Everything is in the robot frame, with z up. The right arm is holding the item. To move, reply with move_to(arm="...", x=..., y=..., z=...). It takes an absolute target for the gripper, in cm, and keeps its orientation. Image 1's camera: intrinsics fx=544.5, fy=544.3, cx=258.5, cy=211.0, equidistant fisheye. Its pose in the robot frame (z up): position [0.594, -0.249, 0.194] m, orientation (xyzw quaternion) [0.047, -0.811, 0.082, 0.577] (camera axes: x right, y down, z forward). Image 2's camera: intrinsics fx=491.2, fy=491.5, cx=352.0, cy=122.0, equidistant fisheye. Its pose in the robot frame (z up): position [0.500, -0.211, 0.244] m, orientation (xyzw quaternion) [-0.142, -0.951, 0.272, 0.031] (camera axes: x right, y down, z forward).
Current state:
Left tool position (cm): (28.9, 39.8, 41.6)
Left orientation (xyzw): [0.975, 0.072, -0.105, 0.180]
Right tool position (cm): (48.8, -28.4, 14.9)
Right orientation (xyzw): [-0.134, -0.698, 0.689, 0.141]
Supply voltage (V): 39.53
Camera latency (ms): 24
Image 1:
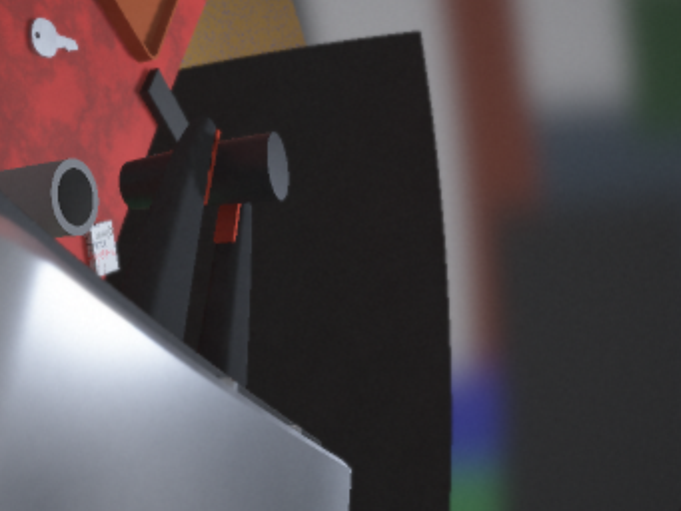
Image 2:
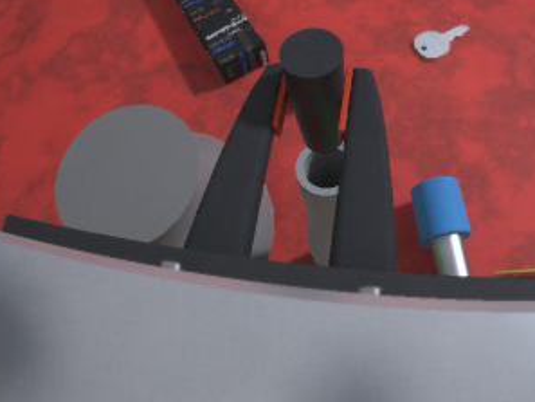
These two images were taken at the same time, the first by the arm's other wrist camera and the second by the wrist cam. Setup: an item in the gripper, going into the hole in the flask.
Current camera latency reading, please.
24 ms

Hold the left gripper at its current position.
move_to(arm="left", x=28.9, y=39.8, z=41.6)
